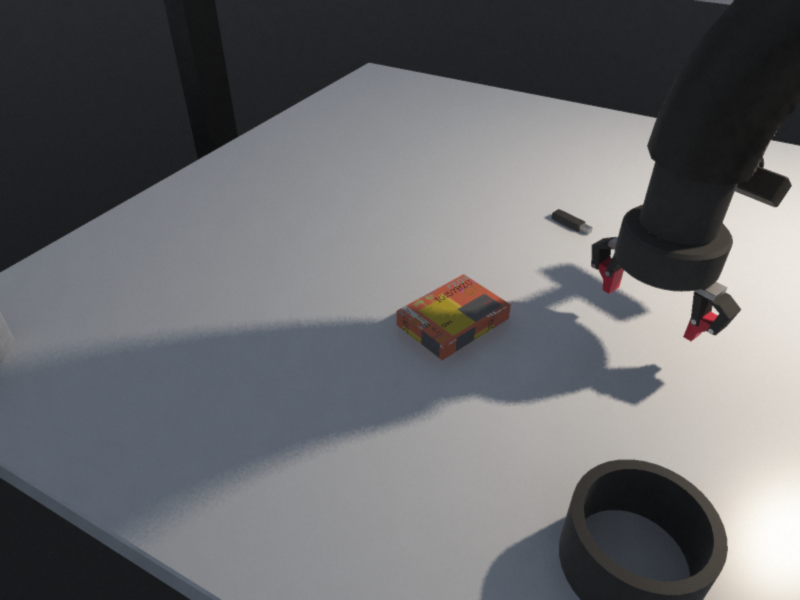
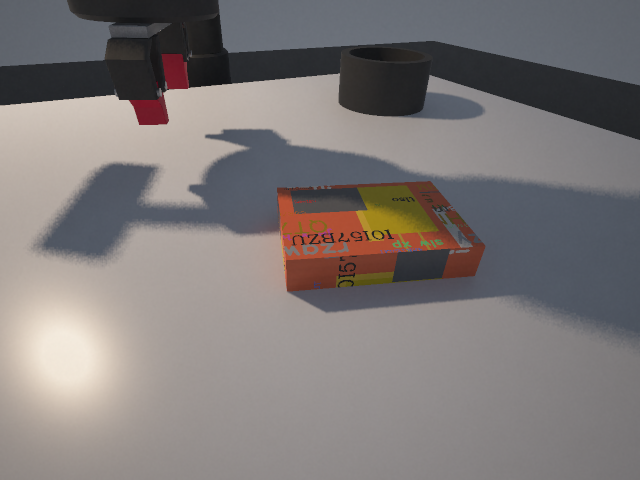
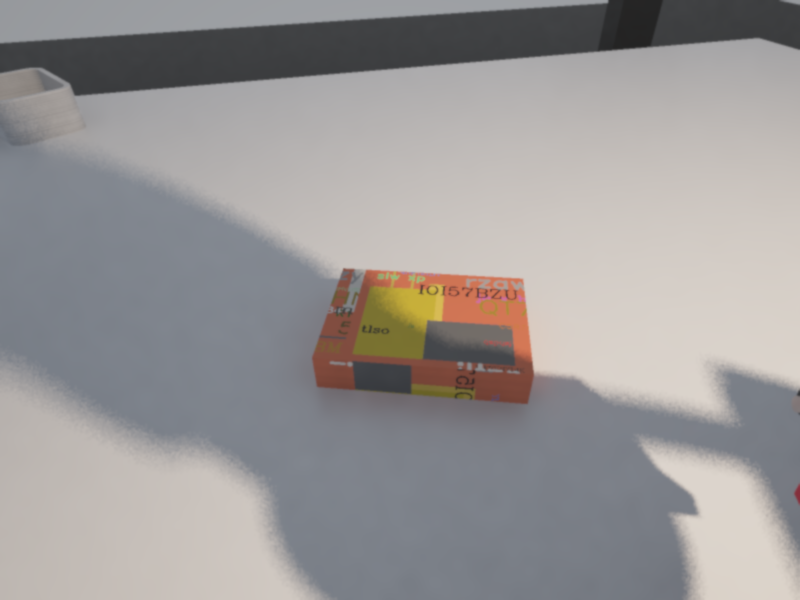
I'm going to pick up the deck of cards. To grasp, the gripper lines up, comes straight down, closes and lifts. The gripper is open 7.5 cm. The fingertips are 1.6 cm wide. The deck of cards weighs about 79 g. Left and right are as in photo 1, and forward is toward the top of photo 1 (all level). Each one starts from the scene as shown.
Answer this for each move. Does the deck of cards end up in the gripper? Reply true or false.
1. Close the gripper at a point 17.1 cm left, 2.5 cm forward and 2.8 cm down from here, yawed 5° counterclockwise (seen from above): true
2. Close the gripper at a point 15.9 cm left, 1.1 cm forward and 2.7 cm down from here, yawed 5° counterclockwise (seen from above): false
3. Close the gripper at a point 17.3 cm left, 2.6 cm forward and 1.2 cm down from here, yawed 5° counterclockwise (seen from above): false
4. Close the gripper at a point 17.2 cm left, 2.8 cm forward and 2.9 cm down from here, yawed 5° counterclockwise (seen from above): true
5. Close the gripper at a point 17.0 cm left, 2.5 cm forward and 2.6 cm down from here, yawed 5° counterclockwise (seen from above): true
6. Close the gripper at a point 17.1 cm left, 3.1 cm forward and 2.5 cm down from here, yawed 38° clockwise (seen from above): false
